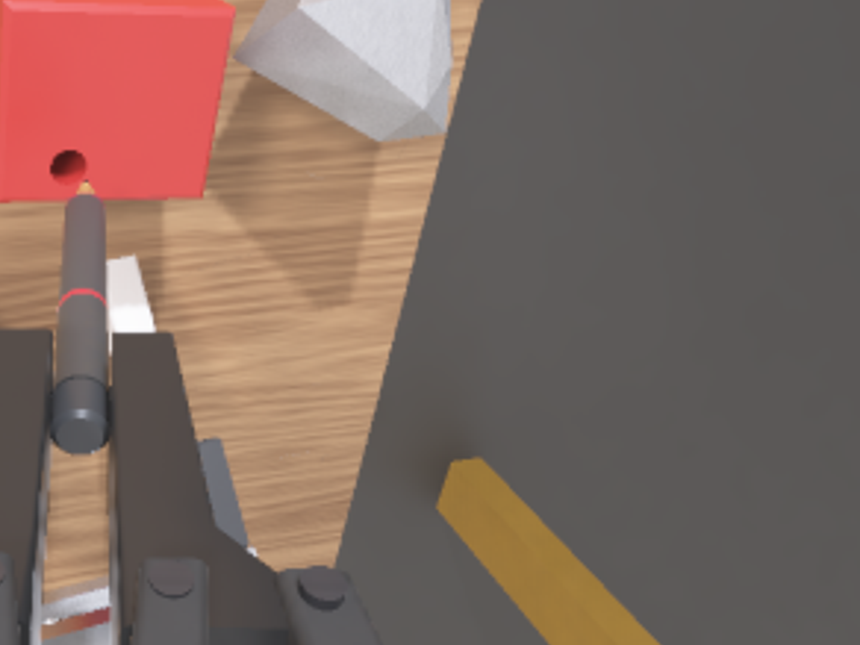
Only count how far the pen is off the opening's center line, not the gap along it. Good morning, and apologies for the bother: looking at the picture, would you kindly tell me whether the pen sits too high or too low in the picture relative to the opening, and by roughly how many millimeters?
Too high, by 4 mm
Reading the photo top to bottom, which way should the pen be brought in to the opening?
Toward the bottom
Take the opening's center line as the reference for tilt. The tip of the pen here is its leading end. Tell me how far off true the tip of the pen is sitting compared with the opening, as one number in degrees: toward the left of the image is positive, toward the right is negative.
-15°
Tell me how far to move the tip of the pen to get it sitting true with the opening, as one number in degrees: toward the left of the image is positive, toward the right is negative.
15°
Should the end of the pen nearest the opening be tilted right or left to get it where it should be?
left
